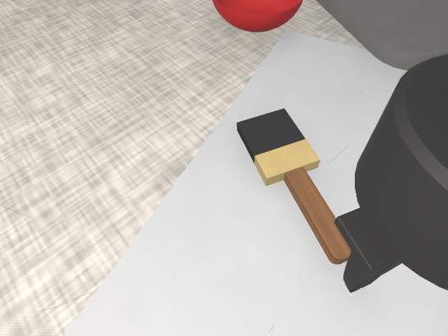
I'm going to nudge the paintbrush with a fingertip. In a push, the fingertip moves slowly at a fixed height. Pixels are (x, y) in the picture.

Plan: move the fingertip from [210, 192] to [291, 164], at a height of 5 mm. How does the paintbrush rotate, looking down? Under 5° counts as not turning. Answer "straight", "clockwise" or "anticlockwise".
straight

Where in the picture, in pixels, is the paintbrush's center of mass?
[288, 165]
